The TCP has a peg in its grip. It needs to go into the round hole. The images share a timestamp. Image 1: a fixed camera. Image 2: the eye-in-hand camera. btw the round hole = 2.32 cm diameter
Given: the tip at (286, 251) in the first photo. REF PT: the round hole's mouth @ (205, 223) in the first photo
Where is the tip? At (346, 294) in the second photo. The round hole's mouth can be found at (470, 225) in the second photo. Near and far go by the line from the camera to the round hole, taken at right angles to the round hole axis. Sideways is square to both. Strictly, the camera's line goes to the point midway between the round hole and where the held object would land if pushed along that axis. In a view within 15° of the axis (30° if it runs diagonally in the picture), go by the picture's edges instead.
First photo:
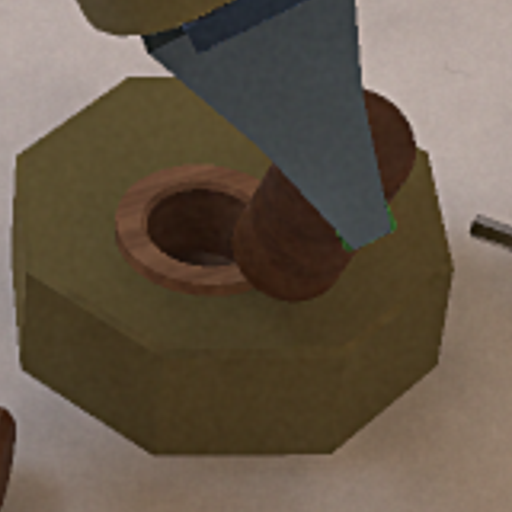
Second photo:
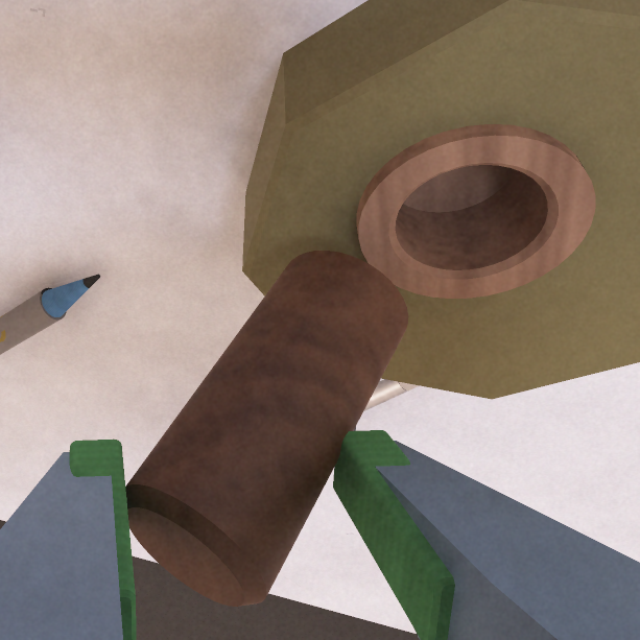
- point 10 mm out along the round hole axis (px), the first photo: (209, 185)
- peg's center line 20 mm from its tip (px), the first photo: (311, 212)
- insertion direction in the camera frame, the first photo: [-0.01, 0.74, 0.67]
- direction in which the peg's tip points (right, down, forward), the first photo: [-0.13, 0.37, 0.92]
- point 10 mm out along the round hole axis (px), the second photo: (484, 265)
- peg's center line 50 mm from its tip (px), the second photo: (200, 526)
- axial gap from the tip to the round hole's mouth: 7.8 mm
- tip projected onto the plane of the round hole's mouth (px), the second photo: (342, 263)
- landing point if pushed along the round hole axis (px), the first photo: (282, 281)
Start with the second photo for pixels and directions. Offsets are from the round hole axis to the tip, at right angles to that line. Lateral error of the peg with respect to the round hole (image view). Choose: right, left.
Left
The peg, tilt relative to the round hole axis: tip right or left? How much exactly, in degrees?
right, 25°
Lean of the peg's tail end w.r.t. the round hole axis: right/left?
left
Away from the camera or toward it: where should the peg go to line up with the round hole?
Toward it
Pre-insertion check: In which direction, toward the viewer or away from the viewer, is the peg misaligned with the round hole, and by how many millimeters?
Away from the viewer, 3.5 mm
